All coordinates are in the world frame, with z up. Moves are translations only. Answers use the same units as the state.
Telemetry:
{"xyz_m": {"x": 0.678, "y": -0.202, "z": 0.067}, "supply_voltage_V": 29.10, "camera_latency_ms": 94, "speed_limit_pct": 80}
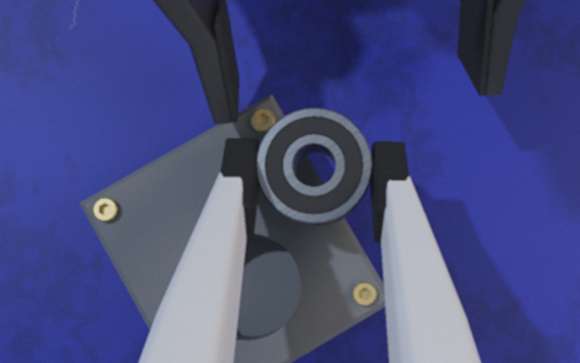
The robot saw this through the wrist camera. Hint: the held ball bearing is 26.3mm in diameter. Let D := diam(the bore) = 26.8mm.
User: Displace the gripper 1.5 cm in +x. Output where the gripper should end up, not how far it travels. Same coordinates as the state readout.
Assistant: {"x": 0.693, "y": -0.202, "z": 0.067}
